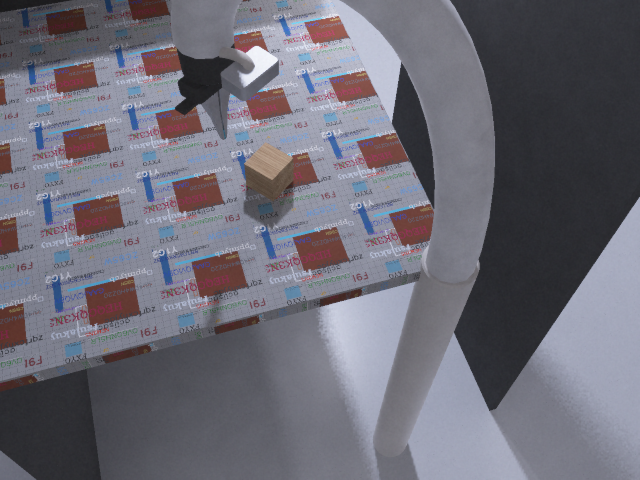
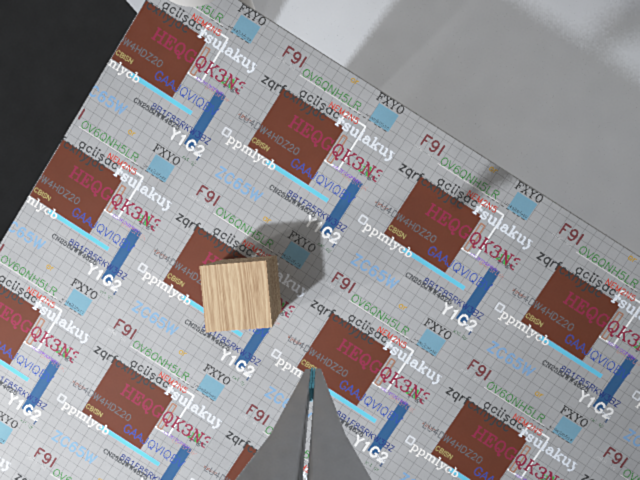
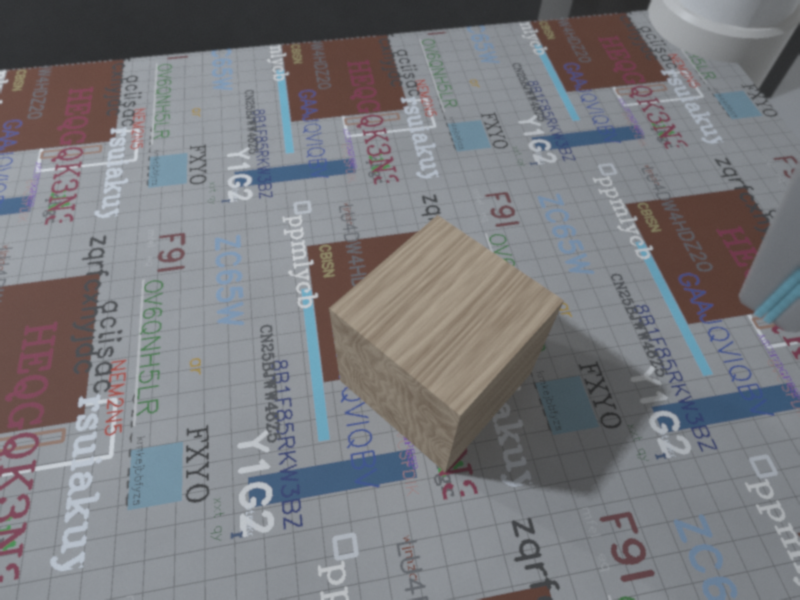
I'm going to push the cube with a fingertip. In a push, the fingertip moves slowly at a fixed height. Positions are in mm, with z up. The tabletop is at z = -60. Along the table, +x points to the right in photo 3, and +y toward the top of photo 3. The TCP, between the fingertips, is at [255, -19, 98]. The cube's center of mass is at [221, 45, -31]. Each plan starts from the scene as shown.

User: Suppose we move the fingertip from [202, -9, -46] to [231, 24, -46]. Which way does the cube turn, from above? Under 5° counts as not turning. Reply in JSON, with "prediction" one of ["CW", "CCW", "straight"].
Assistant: {"prediction": "CCW"}

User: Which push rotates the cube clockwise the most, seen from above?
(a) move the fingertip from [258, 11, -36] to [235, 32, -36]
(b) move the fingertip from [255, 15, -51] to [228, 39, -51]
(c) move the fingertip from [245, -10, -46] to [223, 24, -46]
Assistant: (c)

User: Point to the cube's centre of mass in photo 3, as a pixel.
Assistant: [441, 344]

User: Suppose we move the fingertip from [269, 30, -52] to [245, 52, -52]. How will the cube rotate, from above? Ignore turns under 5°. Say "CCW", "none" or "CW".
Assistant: CCW

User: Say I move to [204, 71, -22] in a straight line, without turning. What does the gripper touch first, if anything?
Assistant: The cube

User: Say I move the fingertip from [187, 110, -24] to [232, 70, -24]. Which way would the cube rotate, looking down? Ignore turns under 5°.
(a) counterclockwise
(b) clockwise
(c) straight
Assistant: b
